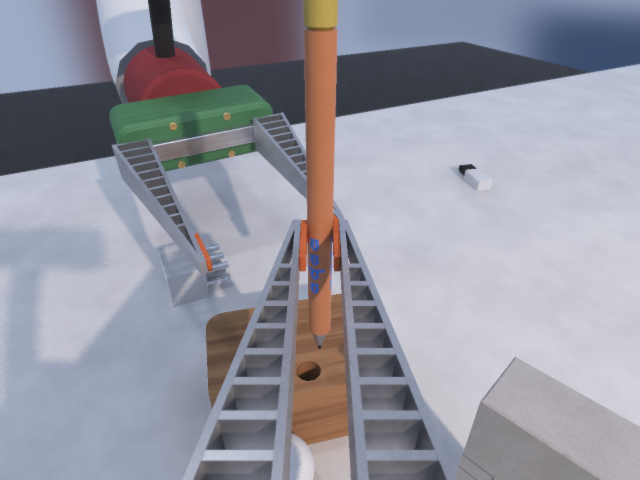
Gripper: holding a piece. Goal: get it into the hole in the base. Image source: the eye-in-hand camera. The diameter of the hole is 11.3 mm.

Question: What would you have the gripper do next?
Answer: Shift the piece 5.0 mm left and 2.3 mm away from the camera. Then slide it straight in.
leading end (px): (319, 348)
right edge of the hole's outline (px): (320, 370)
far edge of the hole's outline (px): (308, 360)
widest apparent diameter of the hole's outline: 24 px
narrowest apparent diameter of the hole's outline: 20 px
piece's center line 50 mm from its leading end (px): (319, 255)
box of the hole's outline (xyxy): [296, 360, 320, 380]
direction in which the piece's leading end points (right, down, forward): [0.00, 0.83, 0.56]
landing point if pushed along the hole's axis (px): (319, 374)
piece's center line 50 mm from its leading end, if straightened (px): (319, 255)
